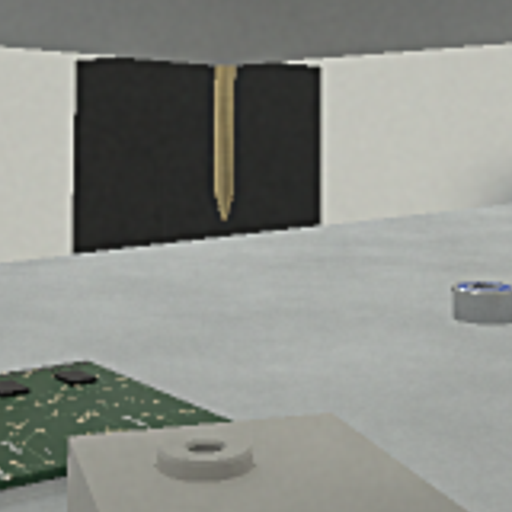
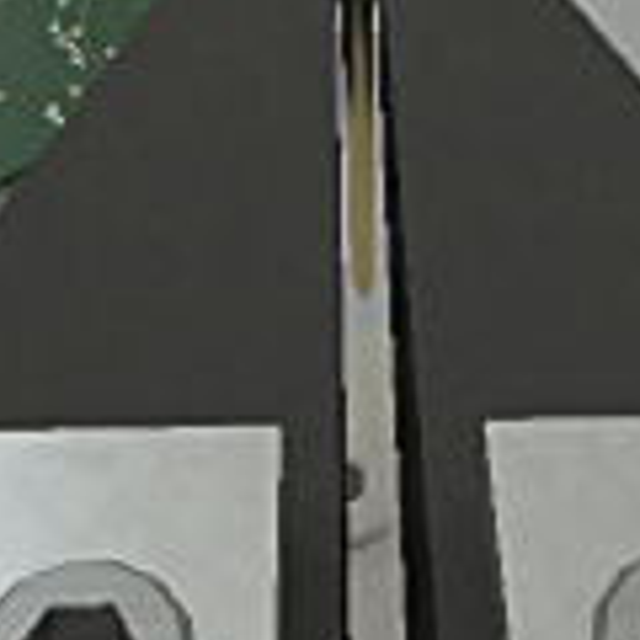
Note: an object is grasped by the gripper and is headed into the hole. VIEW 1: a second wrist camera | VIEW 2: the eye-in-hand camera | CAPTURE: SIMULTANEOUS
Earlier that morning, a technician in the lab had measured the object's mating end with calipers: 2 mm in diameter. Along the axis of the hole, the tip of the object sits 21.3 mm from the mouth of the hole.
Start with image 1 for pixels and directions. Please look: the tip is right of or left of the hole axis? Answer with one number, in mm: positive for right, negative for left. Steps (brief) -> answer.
Tip at x=224, y=220, hole at x=205, y=445
Gap along the axis ≈ 21.3 mm
Pushed straight in, it lands at x=223, y=438
Its miss has a component of 18.1 px right
Scale that way ≈ 10.22 px/mm
Offset = 18.1 / 10.22 = 1.8 mm
So: +1.8

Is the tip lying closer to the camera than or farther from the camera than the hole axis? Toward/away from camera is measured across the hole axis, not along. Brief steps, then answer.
Image 1: tip at x=224, y=220, hole at x=205, y=445
Image 2: tip at x=363, y=298, hole at x=345, y=479
Let g be the gap along the axis, d the offset away from image 1's camera, and s the offset to the right in image 1
s ≈ 1.8 mm
In image 1 it looks 21.0 mm out along the axis: 0.96 g + 0.3 d = 21.0
In image 2 it looks 11.6 mm out along the axis: 0.45 g + 0.89 d - 0.01 s = 11.6
Solving: g = 21.1 mm, d = 2.4 mm
So: farther

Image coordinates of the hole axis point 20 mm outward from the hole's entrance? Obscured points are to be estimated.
x=206, y=235

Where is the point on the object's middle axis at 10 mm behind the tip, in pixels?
x=224, y=121

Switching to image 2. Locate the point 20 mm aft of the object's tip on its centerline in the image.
x=359, y=121

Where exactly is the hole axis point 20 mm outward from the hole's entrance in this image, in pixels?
x=339, y=339

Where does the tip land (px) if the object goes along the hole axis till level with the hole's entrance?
x=366, y=449

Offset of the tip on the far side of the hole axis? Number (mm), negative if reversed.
+2.3
